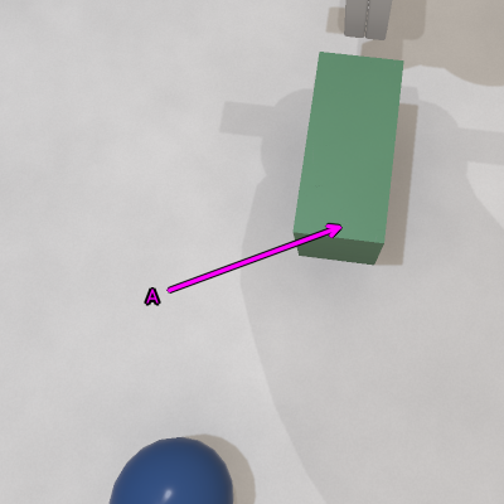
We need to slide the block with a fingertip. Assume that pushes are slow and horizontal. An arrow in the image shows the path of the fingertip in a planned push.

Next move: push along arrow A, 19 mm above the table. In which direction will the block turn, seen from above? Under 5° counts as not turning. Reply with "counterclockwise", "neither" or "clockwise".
counterclockwise

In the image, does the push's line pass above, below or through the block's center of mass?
Below it

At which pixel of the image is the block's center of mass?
[348, 164]

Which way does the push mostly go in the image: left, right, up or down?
right

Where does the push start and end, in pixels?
From [169, 290] to [339, 227]
